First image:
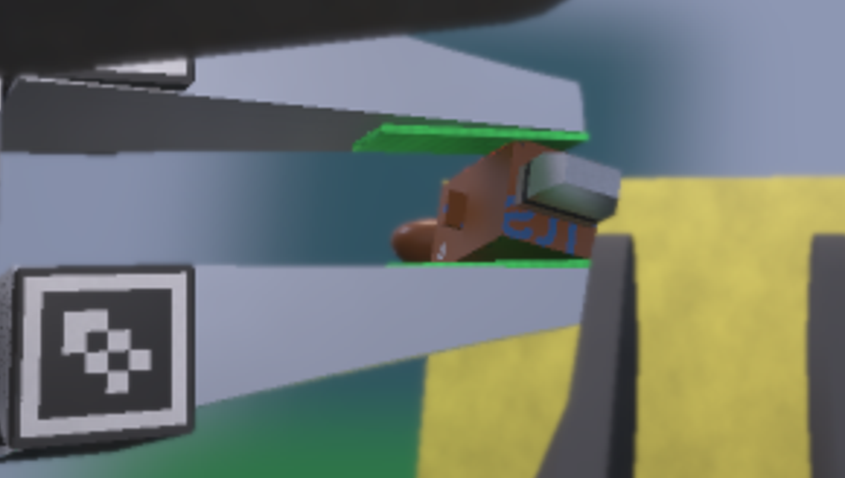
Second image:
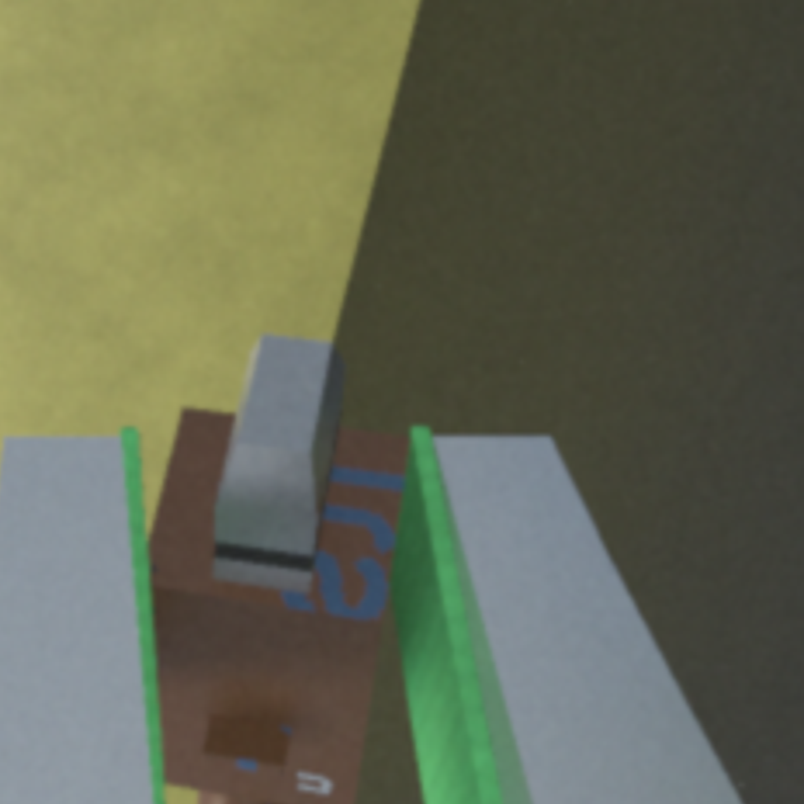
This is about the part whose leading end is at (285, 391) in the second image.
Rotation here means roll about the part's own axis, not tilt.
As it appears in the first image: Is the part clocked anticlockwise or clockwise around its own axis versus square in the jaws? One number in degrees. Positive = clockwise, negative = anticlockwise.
+15

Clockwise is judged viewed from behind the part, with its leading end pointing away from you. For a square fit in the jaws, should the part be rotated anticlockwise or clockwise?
clockwise

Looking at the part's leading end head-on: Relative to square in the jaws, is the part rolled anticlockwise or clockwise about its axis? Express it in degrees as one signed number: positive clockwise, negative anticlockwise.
+15
